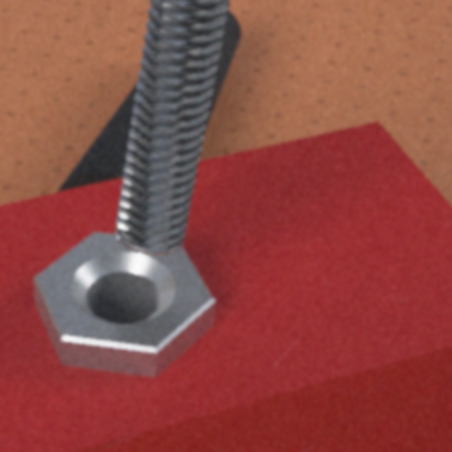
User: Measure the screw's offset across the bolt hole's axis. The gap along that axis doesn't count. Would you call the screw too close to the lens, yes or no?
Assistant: No
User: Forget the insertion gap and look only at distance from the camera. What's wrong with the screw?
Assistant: Too far from the camera.
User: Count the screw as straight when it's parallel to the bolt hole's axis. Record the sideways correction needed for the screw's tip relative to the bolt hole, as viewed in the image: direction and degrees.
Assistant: Right, 7°
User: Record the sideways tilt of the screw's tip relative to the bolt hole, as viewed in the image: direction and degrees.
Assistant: Left, 7°
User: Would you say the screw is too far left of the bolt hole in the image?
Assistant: No
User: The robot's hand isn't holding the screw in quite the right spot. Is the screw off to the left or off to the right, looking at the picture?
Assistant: It's off to the right.
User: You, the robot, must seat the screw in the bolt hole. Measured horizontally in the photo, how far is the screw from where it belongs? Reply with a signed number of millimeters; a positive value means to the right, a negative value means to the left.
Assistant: +4 mm
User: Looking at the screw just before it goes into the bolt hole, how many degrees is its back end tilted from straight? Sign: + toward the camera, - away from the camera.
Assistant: -5°
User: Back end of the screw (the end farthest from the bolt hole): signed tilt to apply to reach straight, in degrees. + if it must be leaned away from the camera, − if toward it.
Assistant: -5°
